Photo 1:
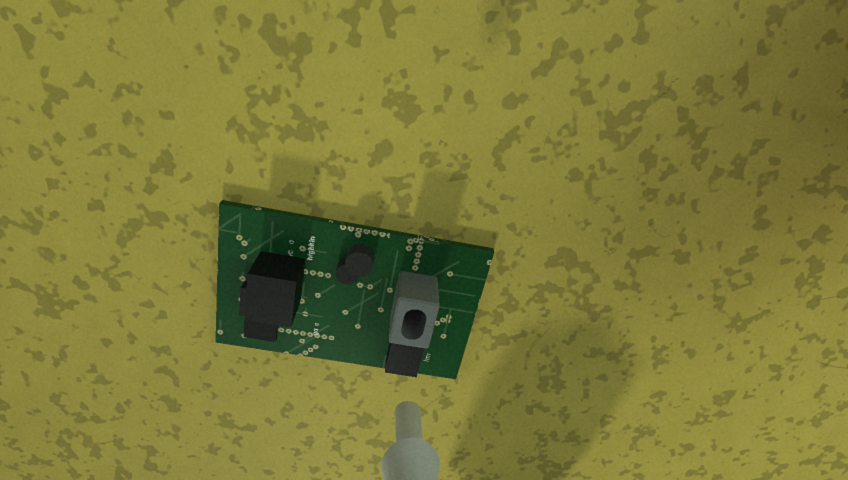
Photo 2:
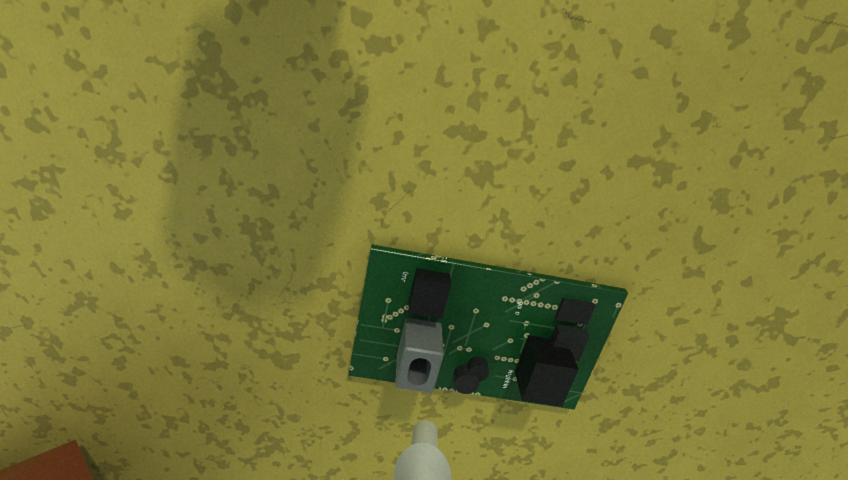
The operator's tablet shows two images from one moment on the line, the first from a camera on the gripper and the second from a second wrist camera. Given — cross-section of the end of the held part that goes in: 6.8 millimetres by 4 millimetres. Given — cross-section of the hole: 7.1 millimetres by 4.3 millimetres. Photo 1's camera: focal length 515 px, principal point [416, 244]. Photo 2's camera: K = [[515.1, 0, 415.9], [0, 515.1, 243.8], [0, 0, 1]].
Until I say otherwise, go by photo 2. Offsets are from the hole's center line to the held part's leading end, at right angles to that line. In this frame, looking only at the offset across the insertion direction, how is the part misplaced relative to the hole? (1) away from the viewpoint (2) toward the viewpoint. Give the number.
2
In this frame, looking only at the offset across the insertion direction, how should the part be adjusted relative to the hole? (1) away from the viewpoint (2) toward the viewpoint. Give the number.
1
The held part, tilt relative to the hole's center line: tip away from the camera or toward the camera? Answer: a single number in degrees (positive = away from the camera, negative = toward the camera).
7
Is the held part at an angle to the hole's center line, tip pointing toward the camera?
no
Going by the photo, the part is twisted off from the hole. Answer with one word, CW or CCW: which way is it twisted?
CCW
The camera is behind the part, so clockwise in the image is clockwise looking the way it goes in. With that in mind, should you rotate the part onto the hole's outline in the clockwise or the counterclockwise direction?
Rotate it in the clockwise direction.
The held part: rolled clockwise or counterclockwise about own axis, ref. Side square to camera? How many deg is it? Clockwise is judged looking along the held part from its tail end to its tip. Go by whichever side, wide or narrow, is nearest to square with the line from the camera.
counterclockwise, 2°
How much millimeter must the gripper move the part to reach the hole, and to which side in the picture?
1.0 mm to the left
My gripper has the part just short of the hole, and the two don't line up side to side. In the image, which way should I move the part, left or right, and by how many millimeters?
Left, 1.0 mm
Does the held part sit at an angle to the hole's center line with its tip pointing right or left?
right
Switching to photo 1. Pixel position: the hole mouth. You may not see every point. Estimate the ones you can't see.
[413, 324]
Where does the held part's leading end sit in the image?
[407, 414]
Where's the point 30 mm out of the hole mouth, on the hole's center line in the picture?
[412, 454]
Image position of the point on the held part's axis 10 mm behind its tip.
[410, 472]
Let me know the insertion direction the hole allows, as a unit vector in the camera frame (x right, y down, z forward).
[0.00, -0.45, 0.89]
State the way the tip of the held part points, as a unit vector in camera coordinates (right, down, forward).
[-0.06, -0.56, 0.83]
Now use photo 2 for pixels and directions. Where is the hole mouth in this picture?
[419, 371]
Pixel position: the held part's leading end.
[425, 436]
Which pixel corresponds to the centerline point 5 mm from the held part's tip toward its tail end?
[423, 459]
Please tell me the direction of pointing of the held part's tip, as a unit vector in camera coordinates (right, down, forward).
[0.06, -0.35, 0.93]
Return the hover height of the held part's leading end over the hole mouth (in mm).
19.3 mm
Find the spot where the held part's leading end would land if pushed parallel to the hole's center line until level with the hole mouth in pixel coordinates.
[423, 358]
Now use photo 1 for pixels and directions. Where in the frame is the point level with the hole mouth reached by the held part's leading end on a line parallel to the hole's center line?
[408, 339]
